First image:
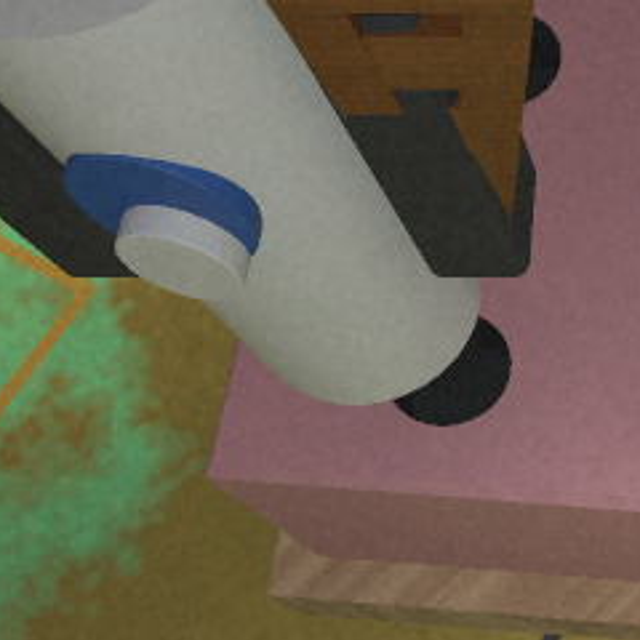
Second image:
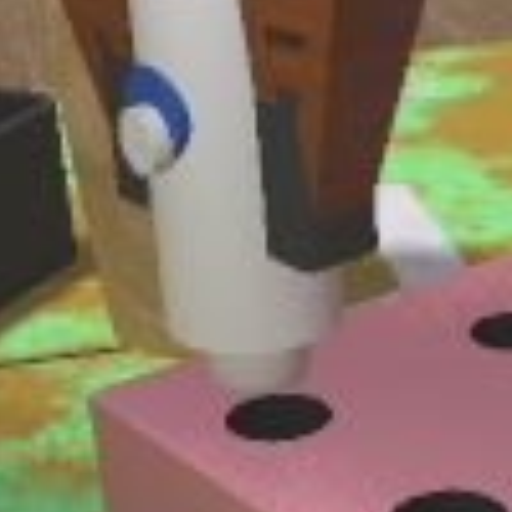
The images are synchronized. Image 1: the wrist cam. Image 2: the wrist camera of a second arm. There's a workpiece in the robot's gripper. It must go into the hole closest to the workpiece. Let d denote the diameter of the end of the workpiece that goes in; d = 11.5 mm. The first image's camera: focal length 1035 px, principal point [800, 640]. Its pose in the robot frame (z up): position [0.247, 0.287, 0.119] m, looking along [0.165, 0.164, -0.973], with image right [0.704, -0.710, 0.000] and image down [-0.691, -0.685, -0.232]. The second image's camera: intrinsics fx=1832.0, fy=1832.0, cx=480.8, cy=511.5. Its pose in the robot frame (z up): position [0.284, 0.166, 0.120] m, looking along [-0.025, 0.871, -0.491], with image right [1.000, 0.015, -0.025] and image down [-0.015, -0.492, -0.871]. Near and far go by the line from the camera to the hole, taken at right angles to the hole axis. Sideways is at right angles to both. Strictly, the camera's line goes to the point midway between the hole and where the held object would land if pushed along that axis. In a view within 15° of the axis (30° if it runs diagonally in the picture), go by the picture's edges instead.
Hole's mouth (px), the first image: [448, 367]
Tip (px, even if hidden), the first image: [397, 342]
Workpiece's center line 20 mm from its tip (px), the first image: [289, 195]
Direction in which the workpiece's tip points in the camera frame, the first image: [0.00, 0.23, 0.97]
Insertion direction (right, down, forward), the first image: [0.00, 0.23, 0.97]
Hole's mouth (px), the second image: [278, 417]
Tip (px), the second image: [260, 375]
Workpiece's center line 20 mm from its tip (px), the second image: [244, 199]
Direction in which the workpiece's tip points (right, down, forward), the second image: [0.02, 0.87, 0.49]
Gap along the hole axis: 0.0037 m
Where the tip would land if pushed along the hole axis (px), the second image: [263, 406]
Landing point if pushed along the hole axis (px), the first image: [412, 362]

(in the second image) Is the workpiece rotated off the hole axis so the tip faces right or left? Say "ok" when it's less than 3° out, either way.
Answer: ok

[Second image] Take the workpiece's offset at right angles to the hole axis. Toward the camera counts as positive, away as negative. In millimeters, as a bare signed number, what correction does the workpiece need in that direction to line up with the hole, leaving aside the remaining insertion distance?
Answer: 3.0
